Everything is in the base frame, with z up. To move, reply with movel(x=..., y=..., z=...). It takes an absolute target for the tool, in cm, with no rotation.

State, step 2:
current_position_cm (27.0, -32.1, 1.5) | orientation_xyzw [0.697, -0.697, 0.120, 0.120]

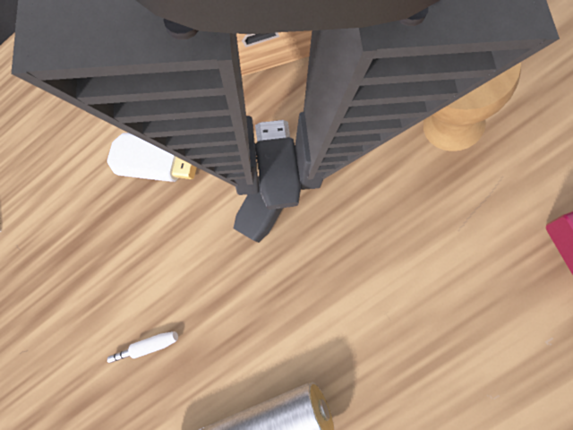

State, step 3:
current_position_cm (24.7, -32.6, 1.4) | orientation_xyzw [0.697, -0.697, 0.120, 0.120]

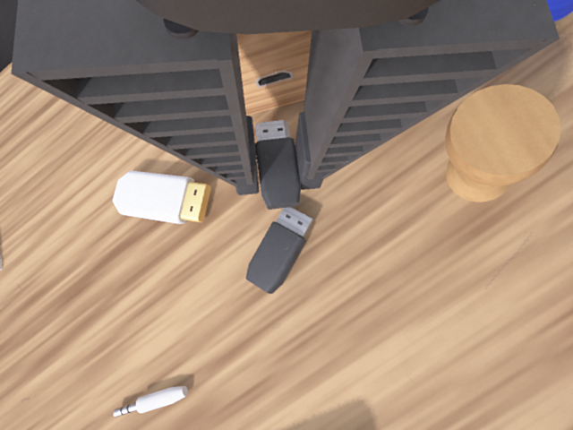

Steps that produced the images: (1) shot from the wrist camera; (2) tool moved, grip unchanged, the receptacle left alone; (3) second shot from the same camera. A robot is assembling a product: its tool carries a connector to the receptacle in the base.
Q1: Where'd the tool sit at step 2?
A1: (27.0, -32.1, 1.5)
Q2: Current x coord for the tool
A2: 24.7
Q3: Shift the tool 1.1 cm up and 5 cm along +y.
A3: movel(x=24.7, y=-27.6, z=2.5)
